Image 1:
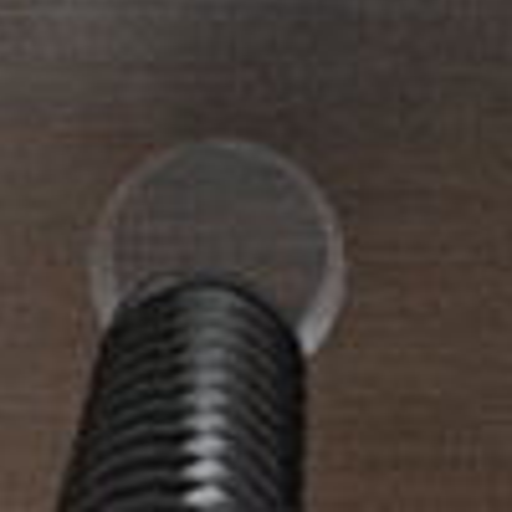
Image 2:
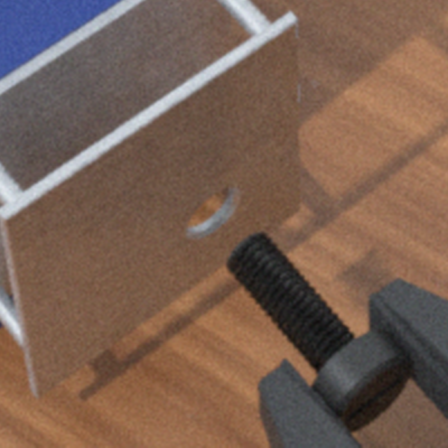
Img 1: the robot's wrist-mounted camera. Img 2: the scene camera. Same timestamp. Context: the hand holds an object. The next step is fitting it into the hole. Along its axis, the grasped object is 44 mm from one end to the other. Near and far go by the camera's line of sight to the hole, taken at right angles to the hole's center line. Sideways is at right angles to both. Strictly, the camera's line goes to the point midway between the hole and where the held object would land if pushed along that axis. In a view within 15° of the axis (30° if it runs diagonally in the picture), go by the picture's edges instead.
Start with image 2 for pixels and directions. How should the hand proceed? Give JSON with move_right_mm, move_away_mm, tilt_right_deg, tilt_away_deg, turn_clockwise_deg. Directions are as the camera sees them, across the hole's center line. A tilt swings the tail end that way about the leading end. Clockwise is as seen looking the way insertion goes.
{"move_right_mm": -0.1, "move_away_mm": 0.0, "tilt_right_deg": 0, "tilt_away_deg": 0, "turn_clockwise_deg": 0}
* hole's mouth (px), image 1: (216, 266)
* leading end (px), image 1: (202, 372)
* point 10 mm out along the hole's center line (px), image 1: (204, 355)
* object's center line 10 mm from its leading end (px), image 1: (185, 482)
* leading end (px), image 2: (246, 250)
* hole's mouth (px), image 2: (213, 213)
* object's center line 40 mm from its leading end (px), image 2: (361, 383)
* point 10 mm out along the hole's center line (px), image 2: (241, 244)
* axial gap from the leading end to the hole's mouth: 11.8 mm
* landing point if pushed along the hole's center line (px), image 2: (213, 213)
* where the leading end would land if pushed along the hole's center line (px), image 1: (217, 265)
